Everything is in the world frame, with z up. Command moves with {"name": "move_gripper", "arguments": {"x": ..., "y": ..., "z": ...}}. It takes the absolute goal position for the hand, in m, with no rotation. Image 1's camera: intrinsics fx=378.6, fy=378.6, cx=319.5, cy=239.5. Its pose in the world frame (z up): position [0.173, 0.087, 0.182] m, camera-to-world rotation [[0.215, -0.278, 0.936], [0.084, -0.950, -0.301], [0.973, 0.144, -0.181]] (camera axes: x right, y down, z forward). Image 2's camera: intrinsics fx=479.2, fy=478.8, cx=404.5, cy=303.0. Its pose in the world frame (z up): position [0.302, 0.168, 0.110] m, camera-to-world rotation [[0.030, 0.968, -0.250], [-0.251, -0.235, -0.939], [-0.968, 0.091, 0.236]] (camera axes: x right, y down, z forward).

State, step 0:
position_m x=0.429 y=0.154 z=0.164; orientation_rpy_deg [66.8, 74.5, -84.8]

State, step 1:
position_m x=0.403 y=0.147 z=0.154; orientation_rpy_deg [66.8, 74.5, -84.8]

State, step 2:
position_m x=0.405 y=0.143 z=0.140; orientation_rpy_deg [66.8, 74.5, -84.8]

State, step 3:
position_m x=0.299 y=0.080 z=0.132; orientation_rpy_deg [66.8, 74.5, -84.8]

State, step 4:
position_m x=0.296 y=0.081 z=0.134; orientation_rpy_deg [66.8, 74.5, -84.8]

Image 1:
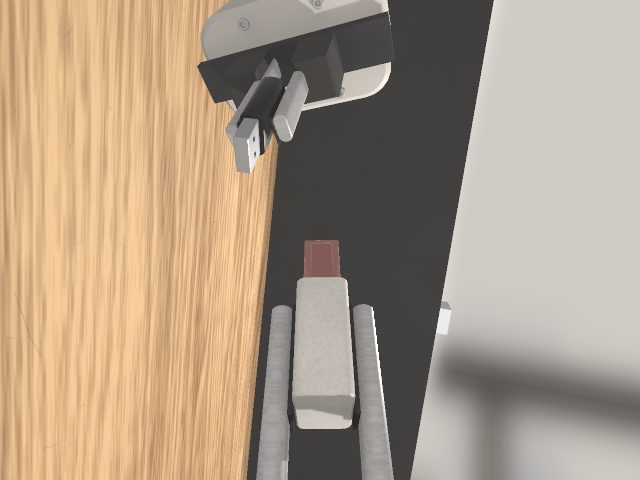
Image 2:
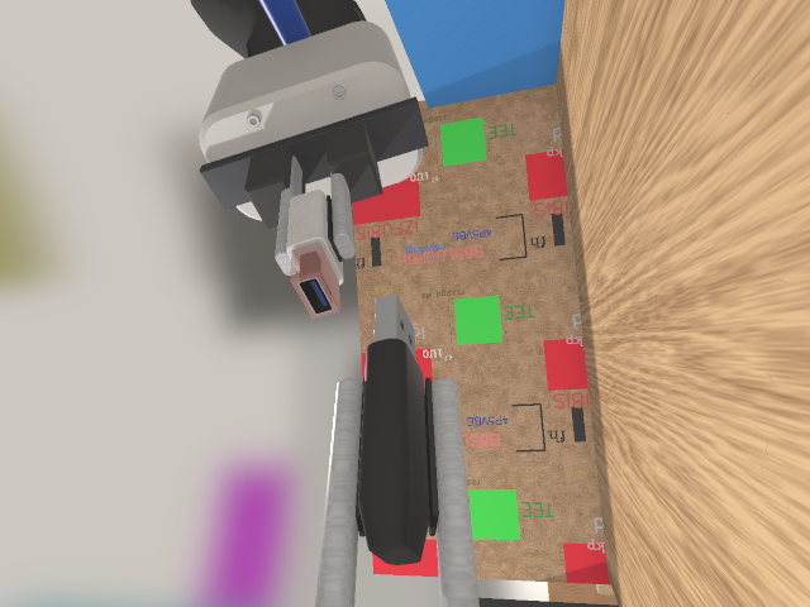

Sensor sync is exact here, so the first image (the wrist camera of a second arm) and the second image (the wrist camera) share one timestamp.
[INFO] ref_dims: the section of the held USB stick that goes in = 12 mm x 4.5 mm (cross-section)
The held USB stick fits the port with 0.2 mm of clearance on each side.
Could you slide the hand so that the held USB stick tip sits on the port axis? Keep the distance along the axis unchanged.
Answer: {"name": "move_gripper", "arguments": {"x": 0.308, "y": 0.071, "z": 0.156}}
